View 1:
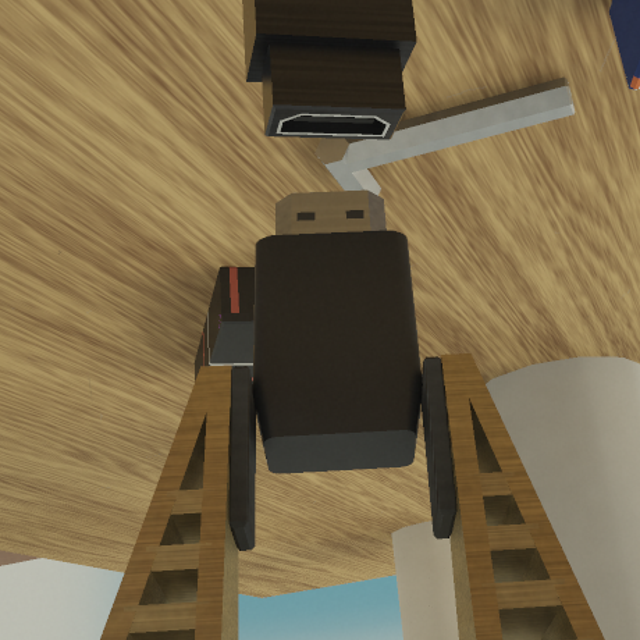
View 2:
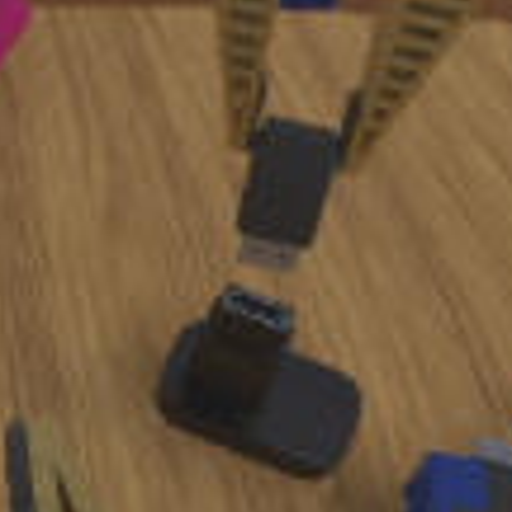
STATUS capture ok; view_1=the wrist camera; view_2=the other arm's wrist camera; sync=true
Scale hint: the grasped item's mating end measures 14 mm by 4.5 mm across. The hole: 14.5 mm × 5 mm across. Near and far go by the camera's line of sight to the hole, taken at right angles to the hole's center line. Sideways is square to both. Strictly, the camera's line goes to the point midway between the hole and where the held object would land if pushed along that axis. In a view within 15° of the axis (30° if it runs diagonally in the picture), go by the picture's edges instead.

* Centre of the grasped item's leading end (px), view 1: (329, 201)
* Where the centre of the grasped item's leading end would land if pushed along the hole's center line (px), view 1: (323, 114)
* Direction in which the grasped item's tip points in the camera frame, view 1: [-0.07, -0.77, 0.63]
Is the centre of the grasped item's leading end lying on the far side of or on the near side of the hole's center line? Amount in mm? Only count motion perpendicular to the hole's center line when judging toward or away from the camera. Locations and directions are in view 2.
Far side, 3.0 mm
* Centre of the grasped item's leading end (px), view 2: (265, 263)
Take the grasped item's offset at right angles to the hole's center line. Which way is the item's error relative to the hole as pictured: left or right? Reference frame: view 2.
Left
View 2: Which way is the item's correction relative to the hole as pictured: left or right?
Right
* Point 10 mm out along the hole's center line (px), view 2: (267, 283)
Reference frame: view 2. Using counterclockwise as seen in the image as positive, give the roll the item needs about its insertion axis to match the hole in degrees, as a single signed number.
-11.2
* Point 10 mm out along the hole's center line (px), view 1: (340, 191)
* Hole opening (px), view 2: (257, 307)
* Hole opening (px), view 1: (334, 125)
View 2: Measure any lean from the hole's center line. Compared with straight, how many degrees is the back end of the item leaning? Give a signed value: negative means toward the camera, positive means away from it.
+17.6°
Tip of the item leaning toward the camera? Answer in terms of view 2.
Yes
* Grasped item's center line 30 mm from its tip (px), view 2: (294, 153)
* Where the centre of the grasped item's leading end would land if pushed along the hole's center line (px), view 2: (253, 294)
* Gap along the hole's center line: 12.9 mm
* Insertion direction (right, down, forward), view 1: [-0.09, -0.93, 0.36]
